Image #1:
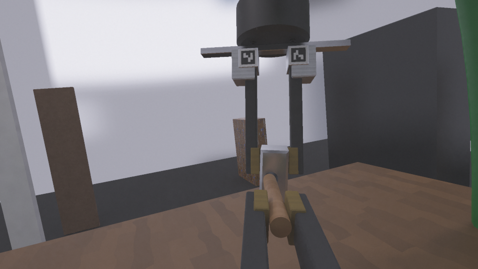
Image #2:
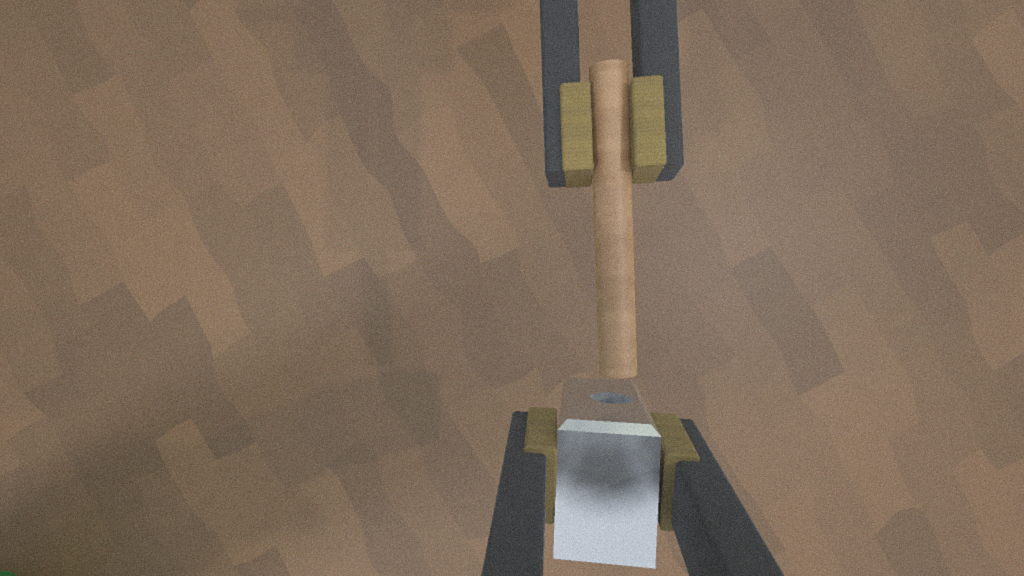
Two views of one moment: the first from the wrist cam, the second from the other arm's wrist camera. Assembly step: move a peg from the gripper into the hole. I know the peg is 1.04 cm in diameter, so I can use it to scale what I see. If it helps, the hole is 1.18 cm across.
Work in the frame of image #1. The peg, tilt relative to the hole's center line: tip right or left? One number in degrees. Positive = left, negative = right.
4

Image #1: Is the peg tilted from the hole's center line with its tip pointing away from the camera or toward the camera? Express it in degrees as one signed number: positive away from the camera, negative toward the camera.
1

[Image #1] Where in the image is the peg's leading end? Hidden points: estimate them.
[269, 179]

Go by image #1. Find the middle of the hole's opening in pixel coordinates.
[271, 178]

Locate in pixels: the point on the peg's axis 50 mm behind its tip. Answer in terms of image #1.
[274, 202]

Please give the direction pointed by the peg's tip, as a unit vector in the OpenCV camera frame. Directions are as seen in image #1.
[0.06, -0.09, 0.99]

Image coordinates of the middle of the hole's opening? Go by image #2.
[611, 397]

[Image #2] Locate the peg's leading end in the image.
[617, 373]

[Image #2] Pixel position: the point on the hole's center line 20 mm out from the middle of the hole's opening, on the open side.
[614, 326]

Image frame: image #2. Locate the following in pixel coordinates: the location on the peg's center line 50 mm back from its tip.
[612, 191]

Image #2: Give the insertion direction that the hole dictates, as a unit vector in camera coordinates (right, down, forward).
[-0.03, 1.00, 0.06]

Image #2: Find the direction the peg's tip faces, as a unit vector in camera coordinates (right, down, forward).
[0.04, 1.00, 0.06]

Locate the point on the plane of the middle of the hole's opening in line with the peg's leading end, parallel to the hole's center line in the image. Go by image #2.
[616, 399]

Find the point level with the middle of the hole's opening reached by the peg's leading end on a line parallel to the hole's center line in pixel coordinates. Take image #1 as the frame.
[269, 177]

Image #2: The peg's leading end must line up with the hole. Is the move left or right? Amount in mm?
left, 1.5 mm

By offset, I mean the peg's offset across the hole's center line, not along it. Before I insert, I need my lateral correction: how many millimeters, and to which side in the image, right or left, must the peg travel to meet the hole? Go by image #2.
1.5 mm, left
